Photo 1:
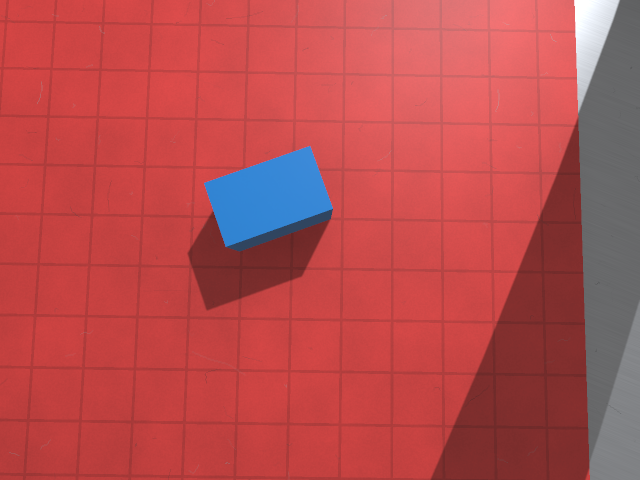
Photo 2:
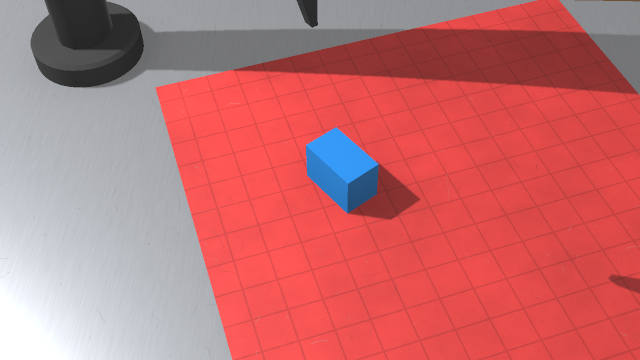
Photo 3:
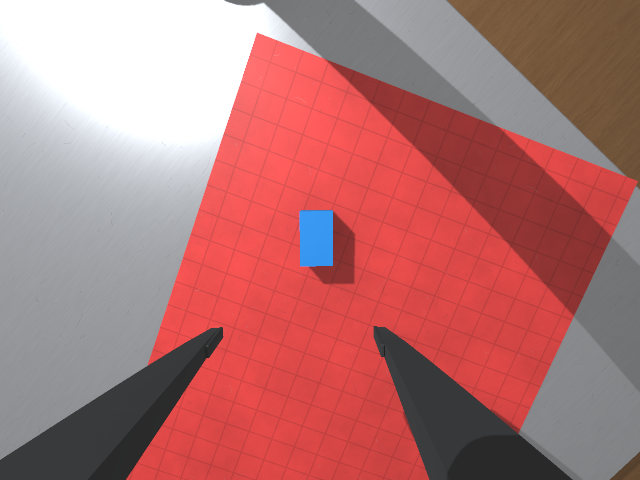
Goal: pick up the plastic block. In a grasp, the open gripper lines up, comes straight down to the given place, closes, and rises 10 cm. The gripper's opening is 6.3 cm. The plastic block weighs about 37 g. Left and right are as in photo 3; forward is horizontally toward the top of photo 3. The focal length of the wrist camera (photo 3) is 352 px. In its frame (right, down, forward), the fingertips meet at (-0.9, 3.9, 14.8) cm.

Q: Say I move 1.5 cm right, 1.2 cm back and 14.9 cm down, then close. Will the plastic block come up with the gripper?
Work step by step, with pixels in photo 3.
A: Open fingertips: (290, 279) and (365, 278)
Their height above the table: 3.1 cm
Way in: clear.
Between the pads: nothing. They close 0.9 cm to the side of it.
Answer: No
